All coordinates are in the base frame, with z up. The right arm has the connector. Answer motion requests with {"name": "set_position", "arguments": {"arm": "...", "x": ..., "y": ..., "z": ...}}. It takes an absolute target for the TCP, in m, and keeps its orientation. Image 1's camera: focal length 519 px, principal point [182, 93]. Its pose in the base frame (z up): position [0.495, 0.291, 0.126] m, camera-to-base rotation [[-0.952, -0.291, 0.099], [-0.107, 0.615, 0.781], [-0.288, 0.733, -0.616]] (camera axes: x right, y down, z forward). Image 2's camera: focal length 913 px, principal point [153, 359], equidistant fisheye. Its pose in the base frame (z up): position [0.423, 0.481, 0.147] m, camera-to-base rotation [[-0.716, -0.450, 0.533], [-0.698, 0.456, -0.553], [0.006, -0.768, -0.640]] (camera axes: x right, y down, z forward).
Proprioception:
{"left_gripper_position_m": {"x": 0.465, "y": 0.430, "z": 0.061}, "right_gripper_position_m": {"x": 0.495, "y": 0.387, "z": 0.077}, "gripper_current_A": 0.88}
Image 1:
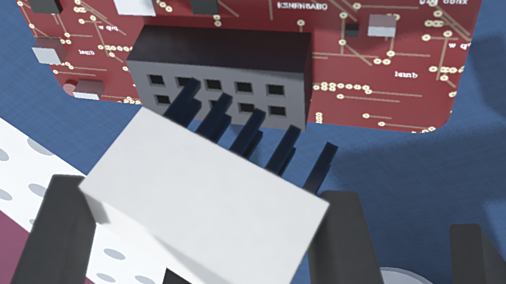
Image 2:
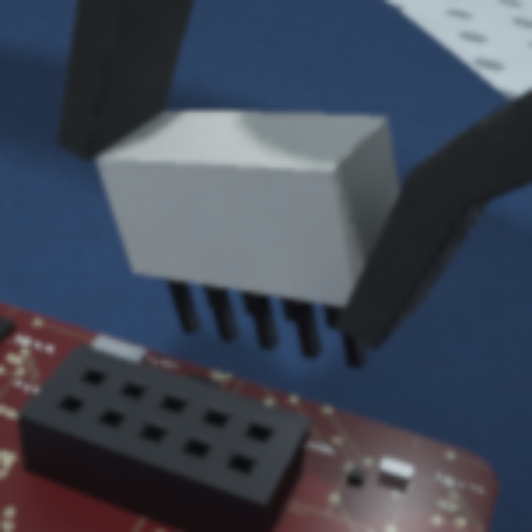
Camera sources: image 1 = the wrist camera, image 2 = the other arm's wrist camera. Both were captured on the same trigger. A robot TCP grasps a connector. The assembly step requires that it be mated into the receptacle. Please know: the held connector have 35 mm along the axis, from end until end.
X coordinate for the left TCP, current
0.465
